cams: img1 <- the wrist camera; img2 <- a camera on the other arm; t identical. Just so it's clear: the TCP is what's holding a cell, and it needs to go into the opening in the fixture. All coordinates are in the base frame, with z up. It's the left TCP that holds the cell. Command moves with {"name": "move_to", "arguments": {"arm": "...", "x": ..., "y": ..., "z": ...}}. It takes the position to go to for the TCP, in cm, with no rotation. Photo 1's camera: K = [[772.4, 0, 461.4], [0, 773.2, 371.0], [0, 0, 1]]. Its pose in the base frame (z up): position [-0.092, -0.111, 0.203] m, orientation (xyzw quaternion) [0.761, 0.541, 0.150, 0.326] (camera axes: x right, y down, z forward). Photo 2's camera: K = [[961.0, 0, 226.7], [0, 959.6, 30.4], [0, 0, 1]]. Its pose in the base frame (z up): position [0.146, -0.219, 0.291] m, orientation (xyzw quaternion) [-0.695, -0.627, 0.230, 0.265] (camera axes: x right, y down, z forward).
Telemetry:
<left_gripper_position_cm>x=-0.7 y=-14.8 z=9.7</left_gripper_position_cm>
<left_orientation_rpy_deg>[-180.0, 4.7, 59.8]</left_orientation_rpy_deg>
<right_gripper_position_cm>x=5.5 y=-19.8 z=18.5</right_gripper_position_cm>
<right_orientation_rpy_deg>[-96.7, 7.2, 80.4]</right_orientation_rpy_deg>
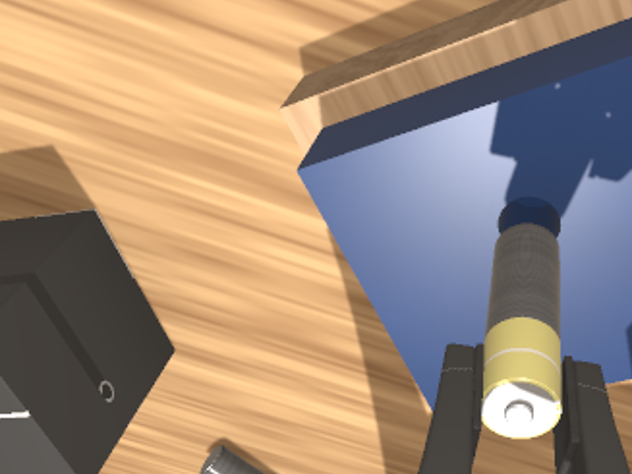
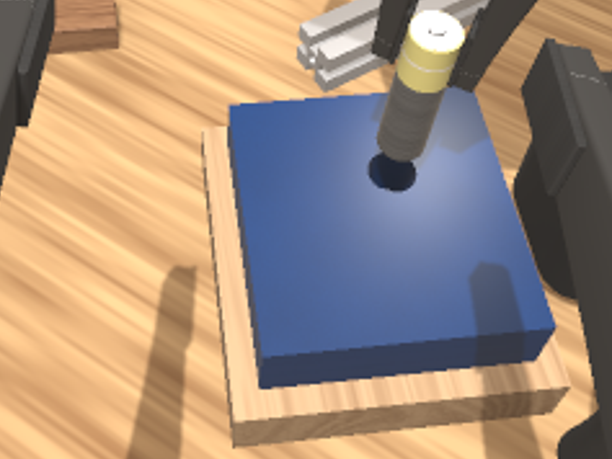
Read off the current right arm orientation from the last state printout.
[-96.7, 7.2, 80.4]

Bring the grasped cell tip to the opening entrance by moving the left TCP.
{"name": "move_to", "arguments": {"arm": "left", "x": -0.6, "y": -14.9, "z": 8.3}}
